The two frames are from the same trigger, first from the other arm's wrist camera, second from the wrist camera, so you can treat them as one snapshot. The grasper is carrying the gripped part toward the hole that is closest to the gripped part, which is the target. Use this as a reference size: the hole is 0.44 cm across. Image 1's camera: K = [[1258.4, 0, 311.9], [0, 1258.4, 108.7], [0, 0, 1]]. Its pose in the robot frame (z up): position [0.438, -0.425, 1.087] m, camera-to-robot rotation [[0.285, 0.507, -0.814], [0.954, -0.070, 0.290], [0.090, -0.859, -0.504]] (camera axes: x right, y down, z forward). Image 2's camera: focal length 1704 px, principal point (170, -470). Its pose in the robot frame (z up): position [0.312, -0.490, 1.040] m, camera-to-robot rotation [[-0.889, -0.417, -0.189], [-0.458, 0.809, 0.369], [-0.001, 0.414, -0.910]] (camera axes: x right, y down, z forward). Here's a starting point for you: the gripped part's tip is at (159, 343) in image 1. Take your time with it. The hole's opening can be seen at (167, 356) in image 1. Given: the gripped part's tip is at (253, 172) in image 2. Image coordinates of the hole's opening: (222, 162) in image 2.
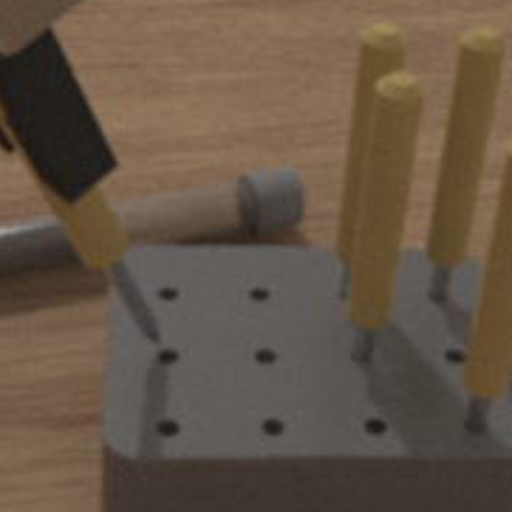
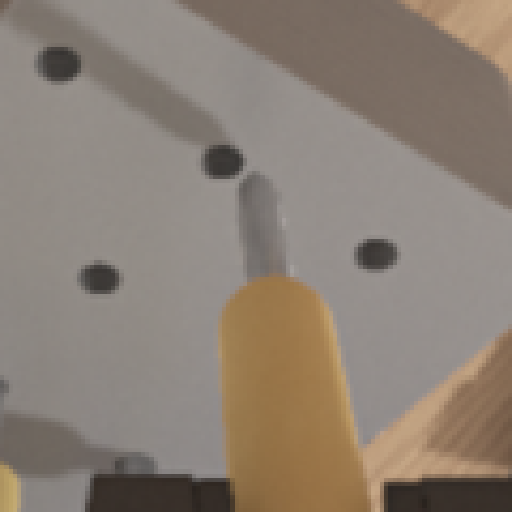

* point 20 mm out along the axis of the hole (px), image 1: (171, 276)
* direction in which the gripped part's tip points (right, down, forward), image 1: [0.22, 0.66, 0.72]
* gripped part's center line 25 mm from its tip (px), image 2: (269, 290)
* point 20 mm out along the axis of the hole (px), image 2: (228, 339)
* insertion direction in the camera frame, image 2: [0.00, -0.41, 0.91]
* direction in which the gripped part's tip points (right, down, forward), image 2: [0.00, 0.00, 1.00]
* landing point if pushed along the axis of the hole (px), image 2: (253, 163)
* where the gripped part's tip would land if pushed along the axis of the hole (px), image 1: (158, 348)
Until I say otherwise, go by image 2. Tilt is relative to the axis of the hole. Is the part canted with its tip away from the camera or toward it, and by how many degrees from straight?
Tip away from the camera, 24°
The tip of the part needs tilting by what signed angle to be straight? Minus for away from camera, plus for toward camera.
+24°
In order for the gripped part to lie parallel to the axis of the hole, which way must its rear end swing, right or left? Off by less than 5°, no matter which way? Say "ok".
ok
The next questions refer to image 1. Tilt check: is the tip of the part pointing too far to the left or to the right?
right
